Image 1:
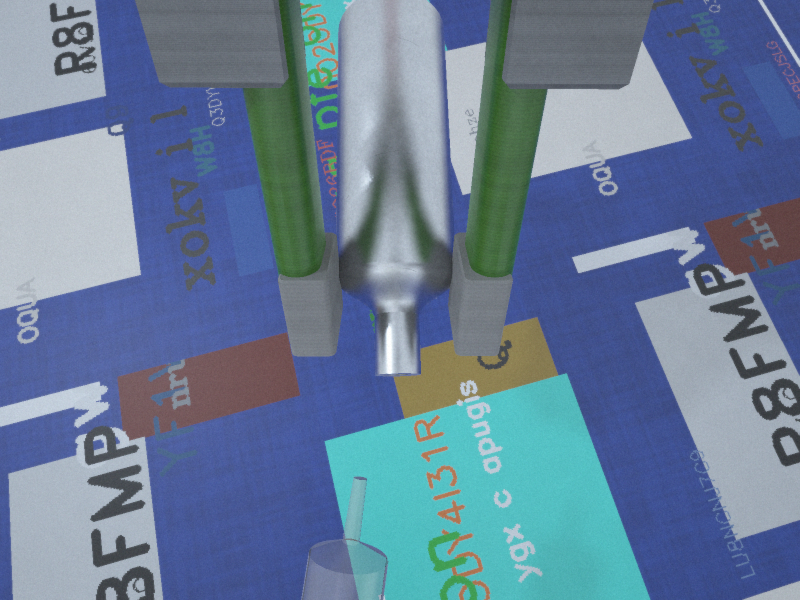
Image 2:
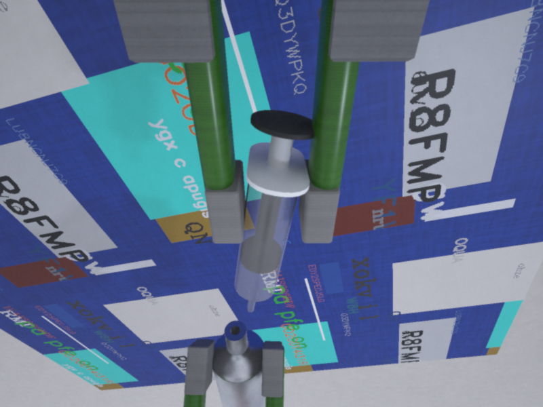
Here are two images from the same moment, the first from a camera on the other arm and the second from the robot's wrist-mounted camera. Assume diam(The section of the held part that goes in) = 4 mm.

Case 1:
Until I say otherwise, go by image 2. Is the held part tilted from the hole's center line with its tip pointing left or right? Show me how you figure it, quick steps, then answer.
Tip at [250, 309]
50 mm back along its center line: [265, 227]
If it were straight, that would be at [244, 232]
The difference has a component of 22.4 px right
At about 2.6 px/mm, that's 22.4 / 2.6 = 8.6 mm
Its tail end leans asin(8.6 / 50) = 10° that way, so its tip points left
Answer: Left

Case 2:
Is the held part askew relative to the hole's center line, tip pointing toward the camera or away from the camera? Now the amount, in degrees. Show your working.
Tip at [250, 309]
50 mm back along its center line: [265, 227]
If it were straight, that would be at [244, 232]
The difference has a component of 4.2 px away from the camera
At about 1.77 px/mm, that's 4.2 / 1.77 = 2.4 mm
Its tail end leans asin(2.4 / 50) = 3° that way, so its tip points toward the camera
Answer: Toward, 3°

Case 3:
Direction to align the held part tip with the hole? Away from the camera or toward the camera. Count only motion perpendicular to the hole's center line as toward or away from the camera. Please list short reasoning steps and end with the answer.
Image 2: tip at [250, 309], hole at [235, 330]
Image 1: tip at [360, 478], hole at [398, 374]
Let g be the gap along the axis, d the offset away from image 2's camera, and s the offset to the right in image 2
s ≈ 8.6 mm
In image 2 it looks 7.8 mm out along the axis: 0.51 g + 0.86 d - 0.04 s = 7.8
In image 1 it looks 24.0 mm out along the axis: 1.0 g + 0.06 d + 0.01 s = 24.0
Solving: g = 24.2 mm, d = -4.9 mm
Answer: Away

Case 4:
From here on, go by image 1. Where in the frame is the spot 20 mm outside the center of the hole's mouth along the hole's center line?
[399, 457]

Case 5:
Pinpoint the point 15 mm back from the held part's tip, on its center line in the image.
[350, 545]

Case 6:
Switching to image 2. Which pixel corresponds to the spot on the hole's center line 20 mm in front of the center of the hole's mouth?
[232, 308]

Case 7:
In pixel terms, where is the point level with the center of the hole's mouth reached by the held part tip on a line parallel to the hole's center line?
[252, 336]

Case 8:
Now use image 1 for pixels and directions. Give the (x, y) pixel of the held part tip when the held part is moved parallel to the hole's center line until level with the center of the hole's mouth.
[360, 374]

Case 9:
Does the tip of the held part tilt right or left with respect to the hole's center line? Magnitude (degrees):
Right, 9°

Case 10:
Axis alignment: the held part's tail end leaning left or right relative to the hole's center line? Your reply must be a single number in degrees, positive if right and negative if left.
-9
